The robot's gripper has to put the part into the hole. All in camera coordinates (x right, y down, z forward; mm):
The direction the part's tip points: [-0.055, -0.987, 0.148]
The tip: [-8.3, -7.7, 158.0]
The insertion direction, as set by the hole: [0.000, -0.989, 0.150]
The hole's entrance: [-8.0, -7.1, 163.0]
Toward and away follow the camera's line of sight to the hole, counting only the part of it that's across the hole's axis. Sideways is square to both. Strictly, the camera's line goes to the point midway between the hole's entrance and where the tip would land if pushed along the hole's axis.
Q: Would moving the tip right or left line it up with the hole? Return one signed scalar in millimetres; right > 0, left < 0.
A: +0.5
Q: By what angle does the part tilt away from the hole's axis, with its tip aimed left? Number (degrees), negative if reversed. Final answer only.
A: +3
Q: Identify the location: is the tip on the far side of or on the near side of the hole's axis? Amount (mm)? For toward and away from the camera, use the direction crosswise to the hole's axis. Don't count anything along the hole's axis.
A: near side, 5.0 mm
